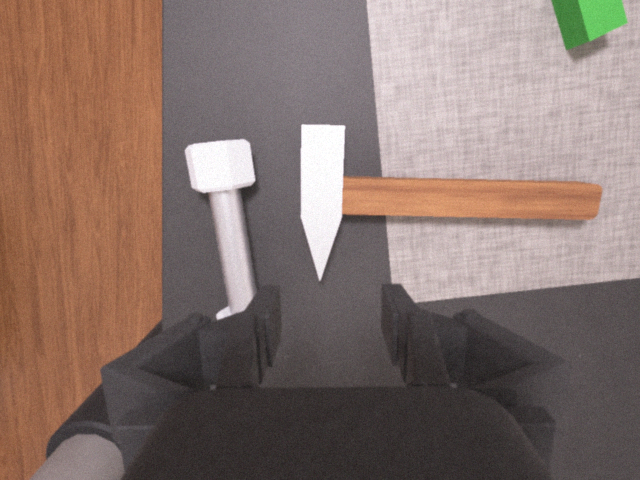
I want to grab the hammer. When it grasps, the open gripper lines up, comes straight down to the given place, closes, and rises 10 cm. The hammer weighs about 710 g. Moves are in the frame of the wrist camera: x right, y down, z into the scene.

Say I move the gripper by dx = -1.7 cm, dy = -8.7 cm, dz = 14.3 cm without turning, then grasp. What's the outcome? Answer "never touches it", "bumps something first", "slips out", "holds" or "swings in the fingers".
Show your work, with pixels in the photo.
Open fingertips: (278, 162) and (330, 161)
Their height above the table: 1.0 cm
Way in: a finger hits the hammer at (330, 149).
Answer: bumps something first
